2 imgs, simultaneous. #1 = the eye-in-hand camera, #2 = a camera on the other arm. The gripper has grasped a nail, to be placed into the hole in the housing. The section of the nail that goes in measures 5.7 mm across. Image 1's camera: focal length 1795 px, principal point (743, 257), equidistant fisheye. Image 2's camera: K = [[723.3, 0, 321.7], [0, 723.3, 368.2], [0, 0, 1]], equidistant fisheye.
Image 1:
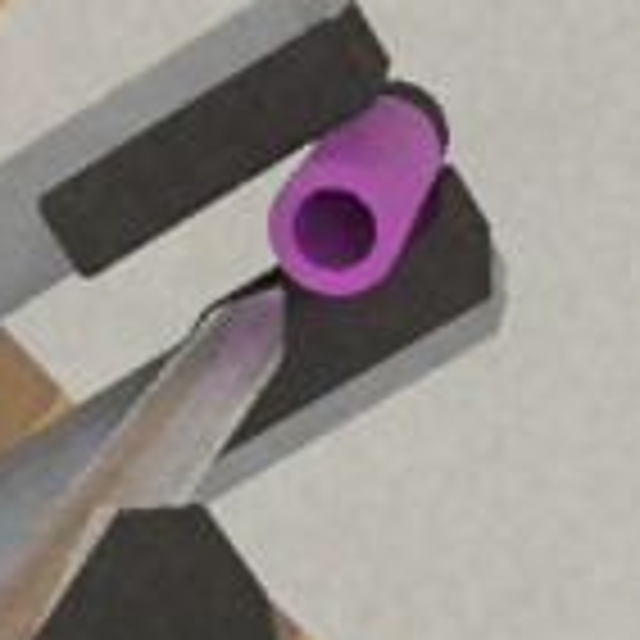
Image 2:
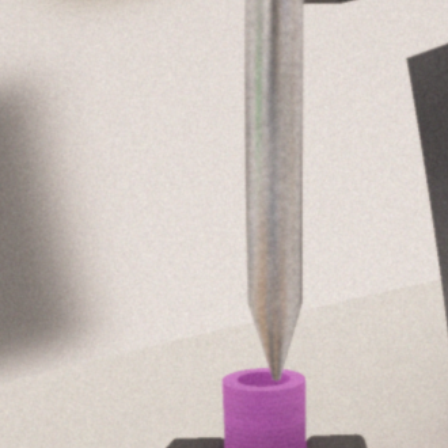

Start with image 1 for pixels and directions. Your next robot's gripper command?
Tilt the nail's tail end 5 deg right and 3 deg toward the top of the picture, pivoting on its tip. Shift the nail 4.0 mm right and 4.2 mm toward the top of the picture. Then guide it straight in.
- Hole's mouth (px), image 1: (333, 229)
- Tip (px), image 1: (278, 294)
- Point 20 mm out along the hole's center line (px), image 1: (276, 323)
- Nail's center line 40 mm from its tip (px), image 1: (65, 581)
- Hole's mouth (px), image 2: (263, 378)
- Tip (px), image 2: (276, 379)
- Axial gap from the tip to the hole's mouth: 1.6 mm
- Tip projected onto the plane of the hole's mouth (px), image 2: (276, 393)
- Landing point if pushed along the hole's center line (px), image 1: (283, 287)

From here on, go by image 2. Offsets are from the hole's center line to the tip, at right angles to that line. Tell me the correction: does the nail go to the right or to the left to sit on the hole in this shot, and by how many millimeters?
To the left, 1.4 millimeters

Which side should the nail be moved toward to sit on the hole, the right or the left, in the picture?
left
